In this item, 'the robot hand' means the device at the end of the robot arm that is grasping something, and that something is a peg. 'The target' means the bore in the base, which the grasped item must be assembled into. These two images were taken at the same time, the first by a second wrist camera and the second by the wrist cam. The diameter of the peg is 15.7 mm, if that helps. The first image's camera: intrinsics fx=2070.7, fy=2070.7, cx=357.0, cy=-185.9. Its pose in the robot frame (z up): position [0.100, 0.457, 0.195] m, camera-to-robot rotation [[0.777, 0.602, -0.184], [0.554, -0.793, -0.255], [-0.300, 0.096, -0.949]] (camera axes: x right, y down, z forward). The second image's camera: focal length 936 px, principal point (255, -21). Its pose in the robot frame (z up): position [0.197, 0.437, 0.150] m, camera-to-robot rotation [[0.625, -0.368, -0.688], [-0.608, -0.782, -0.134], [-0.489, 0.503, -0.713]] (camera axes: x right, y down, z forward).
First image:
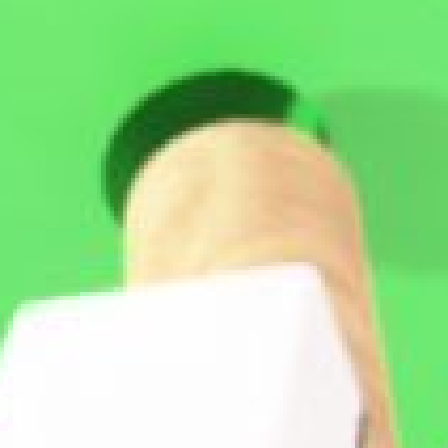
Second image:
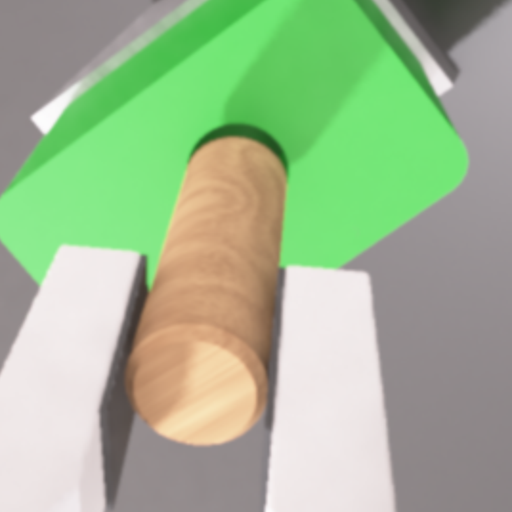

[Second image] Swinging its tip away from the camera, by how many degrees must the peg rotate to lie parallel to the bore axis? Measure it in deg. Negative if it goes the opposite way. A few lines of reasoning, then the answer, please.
If it were straight, the peg would be seen about 23° from end-on
It's seen about 30° from end-on
Its tail end leans 30 - 23 = 7° away from the camera, so its tip points toward the camera
Answer: 7
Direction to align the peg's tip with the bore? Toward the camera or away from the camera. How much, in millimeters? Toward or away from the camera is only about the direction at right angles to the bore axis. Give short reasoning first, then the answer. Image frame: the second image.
The second image: tip at (236, 180), bore at (237, 171)
The first image: tip at (241, 208), bore at (216, 166)
Let g be the gap along the axis, d the offset away from the second image's camera, and s the offset to the right in the second image
s ≈ 0.0 mm
In the second image it looks 1.3 mm out along the axis: 0.39 g + 0.92 d = 1.3
In the first image it looks 3.2 mm out along the axis: 0.59 g + 0.01 d + 0.81 s = 3.2
Solving: g = 5.4 mm, d = -0.9 mm
Answer: away, 0.9 mm
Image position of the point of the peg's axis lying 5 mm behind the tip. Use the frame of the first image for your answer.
(245, 253)
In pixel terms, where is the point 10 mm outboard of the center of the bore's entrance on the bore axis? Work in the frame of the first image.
(239, 252)
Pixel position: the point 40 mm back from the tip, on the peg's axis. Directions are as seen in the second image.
(202, 354)
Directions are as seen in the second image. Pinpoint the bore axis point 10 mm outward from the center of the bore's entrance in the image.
(234, 198)
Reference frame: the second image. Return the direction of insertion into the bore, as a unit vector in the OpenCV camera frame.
[0.03, -0.19, 0.98]
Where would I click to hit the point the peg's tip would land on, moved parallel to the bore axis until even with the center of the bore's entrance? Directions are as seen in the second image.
(238, 166)
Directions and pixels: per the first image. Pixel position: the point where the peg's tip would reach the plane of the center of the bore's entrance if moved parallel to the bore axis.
(228, 162)
